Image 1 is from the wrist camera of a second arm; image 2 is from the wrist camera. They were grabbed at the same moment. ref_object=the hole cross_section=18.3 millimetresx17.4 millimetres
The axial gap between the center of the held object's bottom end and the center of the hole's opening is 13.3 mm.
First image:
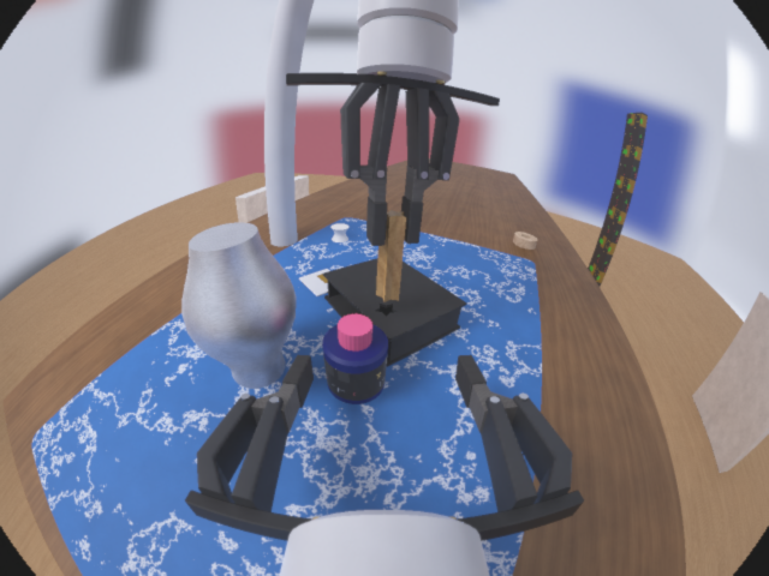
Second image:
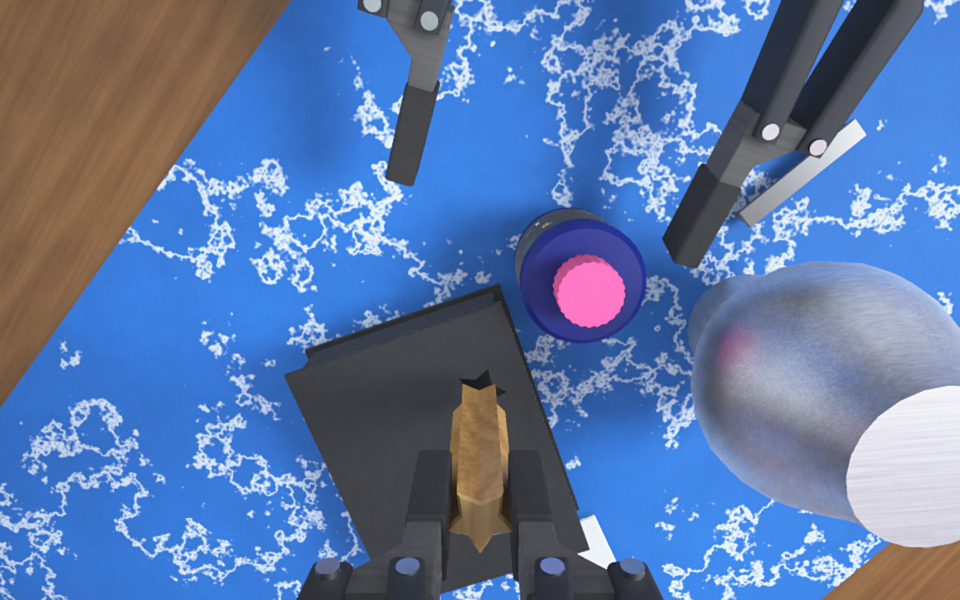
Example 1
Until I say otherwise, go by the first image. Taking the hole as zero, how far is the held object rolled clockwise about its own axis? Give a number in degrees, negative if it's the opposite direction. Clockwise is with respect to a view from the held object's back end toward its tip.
19
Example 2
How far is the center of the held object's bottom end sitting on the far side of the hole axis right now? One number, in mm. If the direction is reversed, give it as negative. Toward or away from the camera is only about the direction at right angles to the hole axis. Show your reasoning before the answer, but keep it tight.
The first image: tip at (388, 296), hole at (386, 309)
The second image: tip at (479, 403), hole at (480, 392)
Let g be the gap along the axis, d the offset away from the first image's camera, and s the offset to the right in the first image
s ≈ 1.0 mm
In the first image it looks 9.7 mm out along the axis: 0.8 g + 0.6 d = 9.7
In the second image it looks 3.8 mm out along the axis: 0.41 g + 0.86 d - 0.3 s = 3.8
Solving: g = 13.3 mm, d = -1.6 mm
=> -1.6
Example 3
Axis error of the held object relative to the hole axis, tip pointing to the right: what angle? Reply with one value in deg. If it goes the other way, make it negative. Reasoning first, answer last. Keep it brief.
Tip at (388, 296)
50 mm back along its center line: (392, 234)
If it were straight, that would be at (393, 234)
The difference has a component of 0.4 px to the left
At about 1.49 px/mm, that's 0.4 / 1.49 = 0.3 mm
Its back end leans asin(0.3 / 50) = 0° that way
=> 0
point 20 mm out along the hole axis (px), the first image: (387, 287)
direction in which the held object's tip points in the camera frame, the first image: [-0.05, 0.84, 0.54]
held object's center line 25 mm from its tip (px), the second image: (479, 439)
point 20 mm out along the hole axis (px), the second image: (480, 417)
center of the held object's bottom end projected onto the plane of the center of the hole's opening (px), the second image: (479, 387)
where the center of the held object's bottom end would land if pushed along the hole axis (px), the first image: (387, 310)
